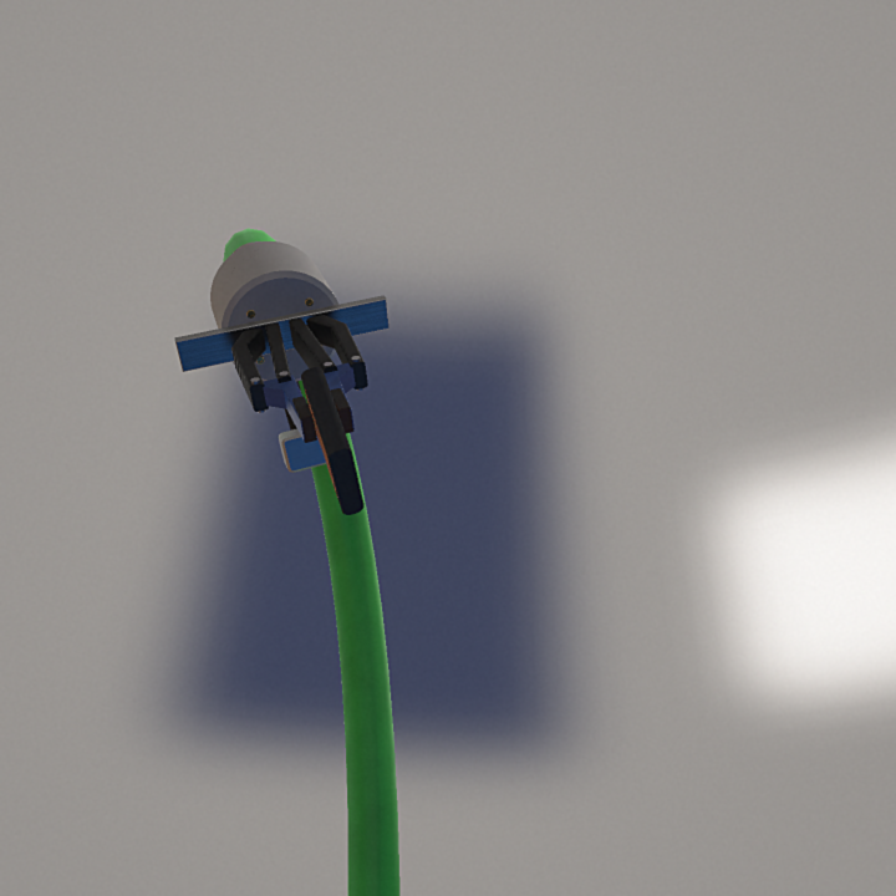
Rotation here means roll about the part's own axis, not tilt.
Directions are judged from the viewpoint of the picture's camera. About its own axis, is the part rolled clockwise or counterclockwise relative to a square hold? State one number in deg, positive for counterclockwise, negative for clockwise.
6

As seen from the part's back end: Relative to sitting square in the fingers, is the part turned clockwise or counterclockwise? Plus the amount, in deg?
6° clockwise

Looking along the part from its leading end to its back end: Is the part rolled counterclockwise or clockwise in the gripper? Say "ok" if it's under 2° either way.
Counterclockwise
